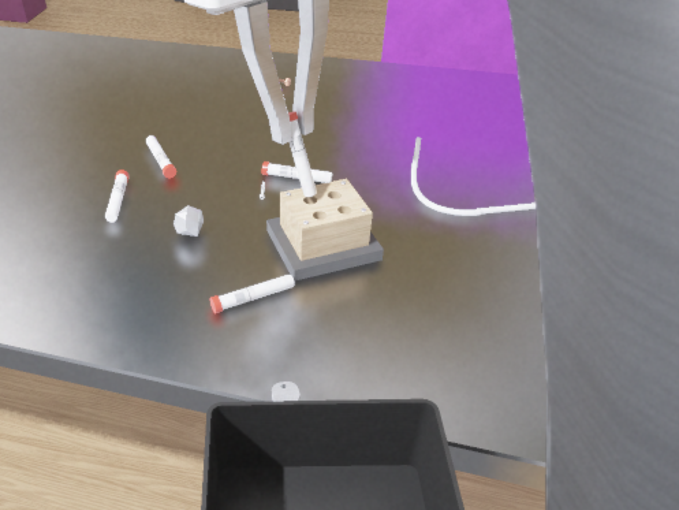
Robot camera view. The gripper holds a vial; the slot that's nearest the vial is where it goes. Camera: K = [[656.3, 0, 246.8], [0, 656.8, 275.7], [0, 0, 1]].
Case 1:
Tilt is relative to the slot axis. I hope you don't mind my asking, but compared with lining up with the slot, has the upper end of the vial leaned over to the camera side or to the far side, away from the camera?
Far side
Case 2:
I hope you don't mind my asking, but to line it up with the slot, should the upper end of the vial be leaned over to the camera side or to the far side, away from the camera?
Camera side
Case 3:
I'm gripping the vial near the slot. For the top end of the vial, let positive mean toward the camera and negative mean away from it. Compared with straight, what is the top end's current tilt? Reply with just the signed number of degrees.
-20.8
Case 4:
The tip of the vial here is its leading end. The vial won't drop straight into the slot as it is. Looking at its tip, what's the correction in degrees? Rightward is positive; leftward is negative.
-17.5°
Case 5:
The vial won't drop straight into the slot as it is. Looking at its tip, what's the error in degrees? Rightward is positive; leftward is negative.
+17.5°
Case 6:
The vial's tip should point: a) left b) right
a
